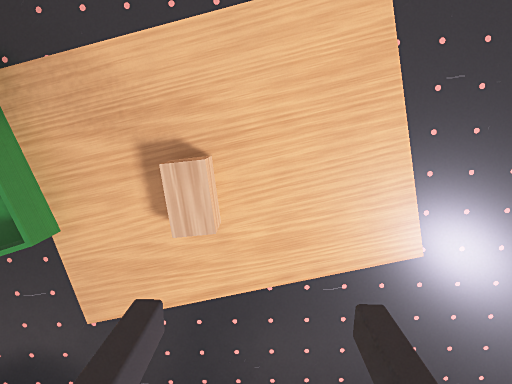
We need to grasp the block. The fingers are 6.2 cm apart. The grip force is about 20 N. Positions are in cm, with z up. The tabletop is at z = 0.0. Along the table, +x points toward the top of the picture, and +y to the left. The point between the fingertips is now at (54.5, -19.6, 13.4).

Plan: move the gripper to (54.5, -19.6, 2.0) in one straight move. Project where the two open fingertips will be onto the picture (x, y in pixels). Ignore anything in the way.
(216, 215) and (304, 216)

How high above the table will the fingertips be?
2.0 cm

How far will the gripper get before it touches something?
About 10.7 cm

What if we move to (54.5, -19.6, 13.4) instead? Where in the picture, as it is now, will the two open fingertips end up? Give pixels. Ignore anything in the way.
(162, 315) and (352, 320)

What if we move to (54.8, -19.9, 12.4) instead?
(181, 293) and (355, 297)
